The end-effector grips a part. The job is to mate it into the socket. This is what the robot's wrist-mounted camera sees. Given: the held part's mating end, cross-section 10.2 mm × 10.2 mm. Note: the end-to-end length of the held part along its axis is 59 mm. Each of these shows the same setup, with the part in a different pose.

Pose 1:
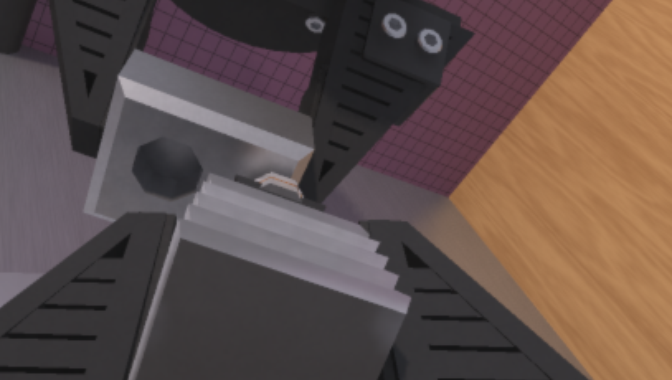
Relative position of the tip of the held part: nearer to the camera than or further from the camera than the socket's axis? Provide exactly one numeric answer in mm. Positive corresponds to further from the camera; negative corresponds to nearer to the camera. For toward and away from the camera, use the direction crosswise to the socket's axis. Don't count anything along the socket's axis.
1.3

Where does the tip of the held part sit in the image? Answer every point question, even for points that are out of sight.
(273, 204)

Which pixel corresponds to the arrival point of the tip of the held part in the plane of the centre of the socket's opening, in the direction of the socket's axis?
(273, 196)

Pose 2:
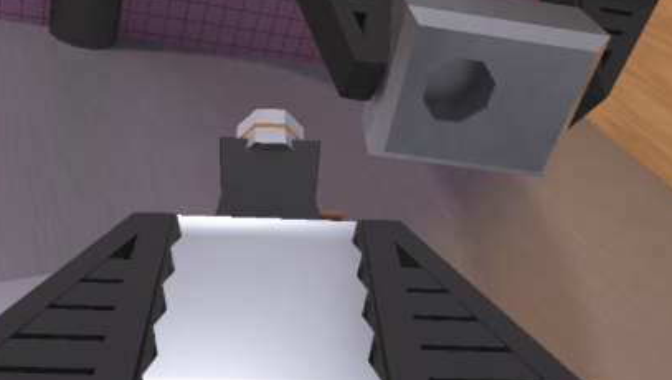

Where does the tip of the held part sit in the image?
(270, 137)

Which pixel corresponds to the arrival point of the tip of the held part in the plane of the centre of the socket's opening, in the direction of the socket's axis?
(271, 113)

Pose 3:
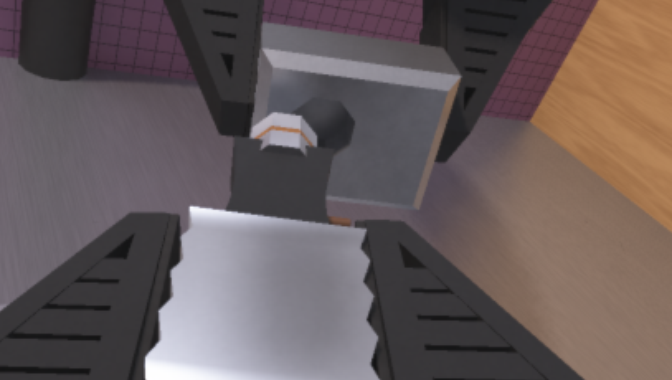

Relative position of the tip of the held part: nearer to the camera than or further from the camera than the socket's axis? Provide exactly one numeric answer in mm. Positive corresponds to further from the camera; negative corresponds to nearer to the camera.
-2.2

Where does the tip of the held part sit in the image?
(283, 142)

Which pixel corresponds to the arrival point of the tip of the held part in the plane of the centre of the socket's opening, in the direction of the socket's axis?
(282, 121)

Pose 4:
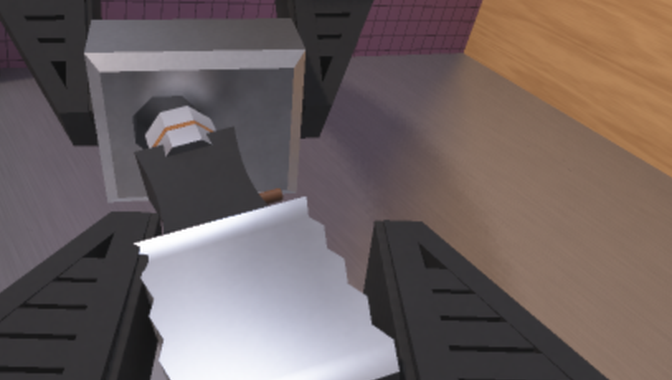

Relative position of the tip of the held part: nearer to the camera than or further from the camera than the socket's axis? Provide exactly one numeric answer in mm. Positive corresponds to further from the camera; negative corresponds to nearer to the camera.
-0.2

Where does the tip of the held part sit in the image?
(180, 137)

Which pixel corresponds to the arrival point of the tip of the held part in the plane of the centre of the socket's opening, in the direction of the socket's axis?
(179, 128)
